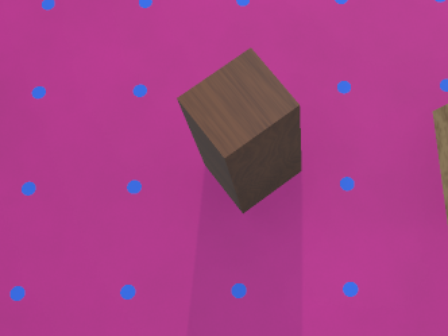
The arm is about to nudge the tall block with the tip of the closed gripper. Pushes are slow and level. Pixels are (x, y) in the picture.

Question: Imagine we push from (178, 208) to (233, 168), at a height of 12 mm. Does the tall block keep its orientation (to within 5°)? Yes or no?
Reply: Yes
